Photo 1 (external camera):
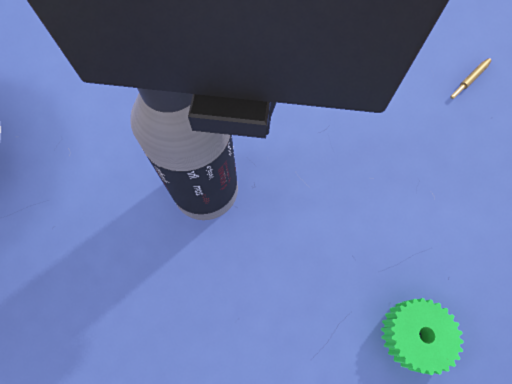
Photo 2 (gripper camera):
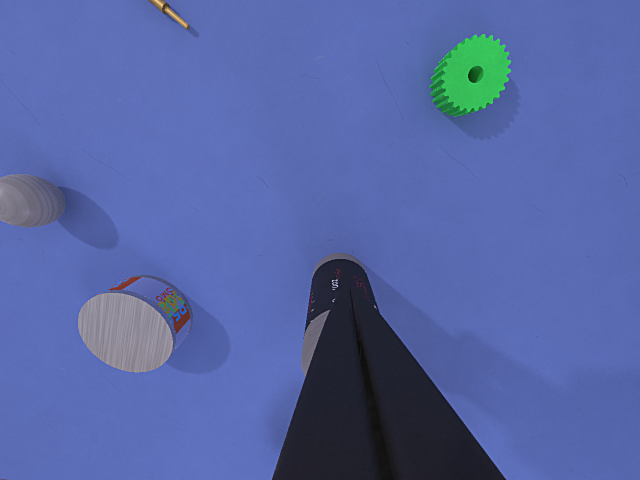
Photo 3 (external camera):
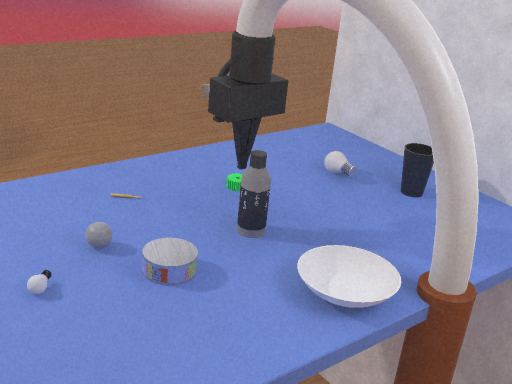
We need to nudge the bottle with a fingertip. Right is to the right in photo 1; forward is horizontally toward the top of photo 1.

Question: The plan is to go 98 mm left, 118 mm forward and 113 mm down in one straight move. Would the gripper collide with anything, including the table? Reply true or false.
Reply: true
